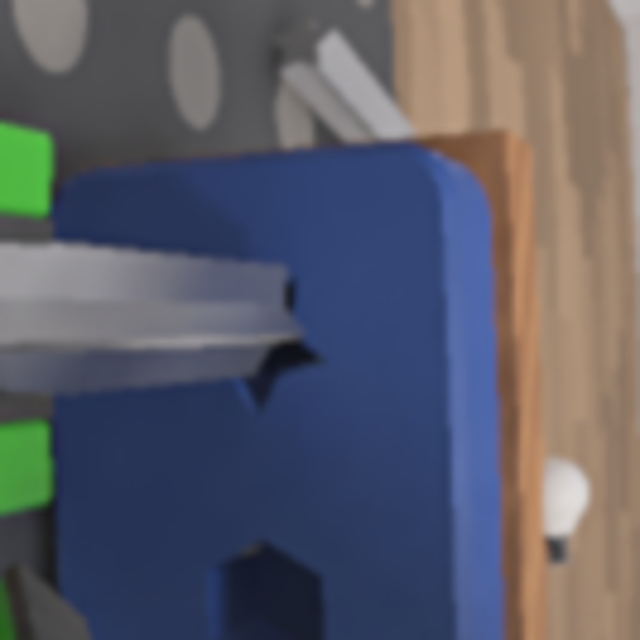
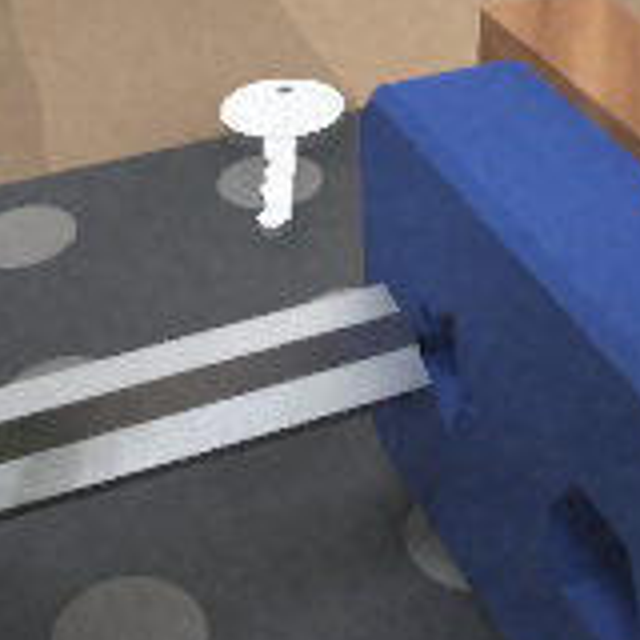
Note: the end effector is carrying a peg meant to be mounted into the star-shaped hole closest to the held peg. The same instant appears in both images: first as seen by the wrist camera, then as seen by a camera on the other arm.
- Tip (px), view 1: (253, 315)
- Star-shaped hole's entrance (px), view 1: (254, 341)
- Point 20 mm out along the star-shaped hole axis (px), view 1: (185, 343)
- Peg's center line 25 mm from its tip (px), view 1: (162, 314)
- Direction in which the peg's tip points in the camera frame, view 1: [0.35, 0.00, 0.94]
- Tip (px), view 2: (403, 343)
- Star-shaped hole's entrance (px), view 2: (438, 361)
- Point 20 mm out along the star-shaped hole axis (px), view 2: (276, 409)
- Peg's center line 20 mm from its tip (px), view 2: (240, 390)
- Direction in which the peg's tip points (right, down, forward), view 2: [0.90, -0.25, 0.35]
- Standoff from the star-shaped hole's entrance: 3.0 mm
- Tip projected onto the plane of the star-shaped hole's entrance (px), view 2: (427, 336)
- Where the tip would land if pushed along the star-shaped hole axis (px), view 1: (262, 315)

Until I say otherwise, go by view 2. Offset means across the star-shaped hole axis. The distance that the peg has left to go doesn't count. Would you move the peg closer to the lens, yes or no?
Yes

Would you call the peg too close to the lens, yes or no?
No

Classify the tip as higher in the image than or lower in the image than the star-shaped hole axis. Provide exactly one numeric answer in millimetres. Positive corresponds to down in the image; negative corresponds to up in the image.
-3.2

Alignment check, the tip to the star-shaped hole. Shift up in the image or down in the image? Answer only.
Down

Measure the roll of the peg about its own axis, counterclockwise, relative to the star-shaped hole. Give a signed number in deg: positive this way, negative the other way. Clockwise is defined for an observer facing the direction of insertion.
-2
